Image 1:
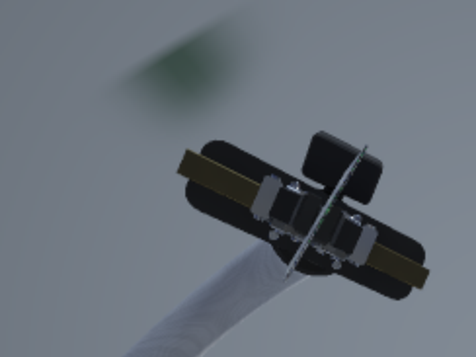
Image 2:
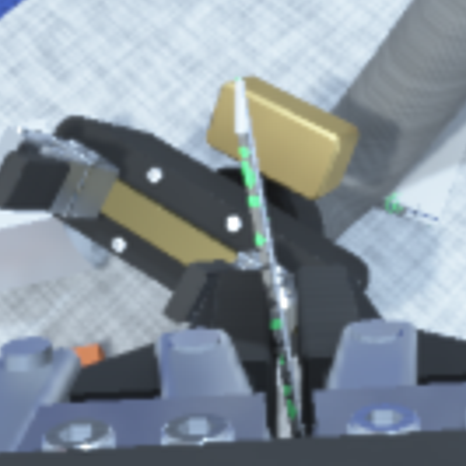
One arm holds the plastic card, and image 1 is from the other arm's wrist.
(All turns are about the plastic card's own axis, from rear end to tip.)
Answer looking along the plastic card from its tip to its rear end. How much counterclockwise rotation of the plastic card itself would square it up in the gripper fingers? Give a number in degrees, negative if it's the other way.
7
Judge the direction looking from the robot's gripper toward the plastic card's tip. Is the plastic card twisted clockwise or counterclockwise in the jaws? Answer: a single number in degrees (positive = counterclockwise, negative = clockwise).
7
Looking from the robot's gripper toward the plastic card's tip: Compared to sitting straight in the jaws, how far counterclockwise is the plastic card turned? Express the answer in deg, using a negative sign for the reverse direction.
7
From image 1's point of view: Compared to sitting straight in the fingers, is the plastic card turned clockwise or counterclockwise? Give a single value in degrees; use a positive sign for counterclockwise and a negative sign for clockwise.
-7
